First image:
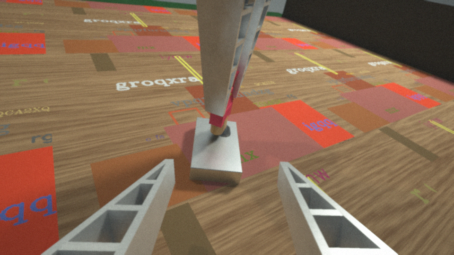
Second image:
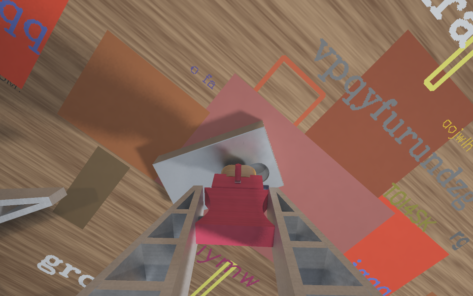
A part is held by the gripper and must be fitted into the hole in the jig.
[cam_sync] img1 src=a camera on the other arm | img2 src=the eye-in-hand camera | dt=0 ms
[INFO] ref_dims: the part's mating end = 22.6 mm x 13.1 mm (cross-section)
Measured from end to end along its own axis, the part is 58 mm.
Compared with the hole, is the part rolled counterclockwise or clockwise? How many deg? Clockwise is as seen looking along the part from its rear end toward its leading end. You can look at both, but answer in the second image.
clockwise, 21°
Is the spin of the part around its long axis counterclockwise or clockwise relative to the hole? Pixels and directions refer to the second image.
clockwise
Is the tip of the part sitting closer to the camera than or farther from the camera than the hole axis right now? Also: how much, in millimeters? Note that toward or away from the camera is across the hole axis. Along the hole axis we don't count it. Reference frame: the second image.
closer, 4.4 mm
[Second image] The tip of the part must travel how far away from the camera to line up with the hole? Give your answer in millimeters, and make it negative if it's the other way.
4.4
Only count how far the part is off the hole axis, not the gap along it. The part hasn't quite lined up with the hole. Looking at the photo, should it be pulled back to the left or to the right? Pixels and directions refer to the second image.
It should be pulled back to the right.
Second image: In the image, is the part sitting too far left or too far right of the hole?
Left
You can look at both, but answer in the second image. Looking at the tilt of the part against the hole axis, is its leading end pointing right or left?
right
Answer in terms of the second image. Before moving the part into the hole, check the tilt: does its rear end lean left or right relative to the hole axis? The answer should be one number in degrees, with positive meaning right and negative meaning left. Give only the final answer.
-2
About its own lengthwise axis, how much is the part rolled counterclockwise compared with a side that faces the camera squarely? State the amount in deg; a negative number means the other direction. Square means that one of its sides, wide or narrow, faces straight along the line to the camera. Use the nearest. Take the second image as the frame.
2
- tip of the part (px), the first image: [218, 128]
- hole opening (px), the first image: [223, 130]
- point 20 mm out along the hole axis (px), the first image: [226, 114]
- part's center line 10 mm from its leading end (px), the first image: [219, 120]
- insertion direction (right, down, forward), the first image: [-0.17, 0.80, 0.57]
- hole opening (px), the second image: [250, 175]
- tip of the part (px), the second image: [238, 173]
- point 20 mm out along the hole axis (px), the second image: [252, 190]
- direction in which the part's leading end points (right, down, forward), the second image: [0.04, -0.38, 0.93]
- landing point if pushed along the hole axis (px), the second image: [238, 169]
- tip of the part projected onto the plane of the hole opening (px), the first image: [217, 132]
